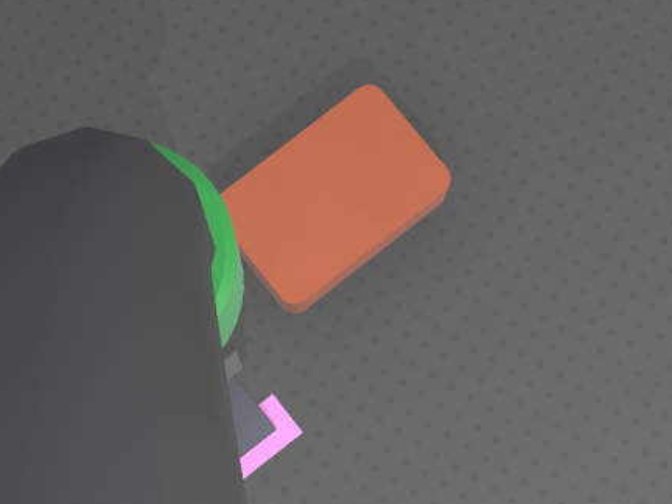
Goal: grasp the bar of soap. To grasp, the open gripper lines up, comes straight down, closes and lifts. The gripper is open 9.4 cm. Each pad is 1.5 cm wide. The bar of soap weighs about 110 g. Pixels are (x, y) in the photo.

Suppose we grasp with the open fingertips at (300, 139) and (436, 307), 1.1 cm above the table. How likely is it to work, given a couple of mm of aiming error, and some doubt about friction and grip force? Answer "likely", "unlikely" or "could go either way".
could go either way
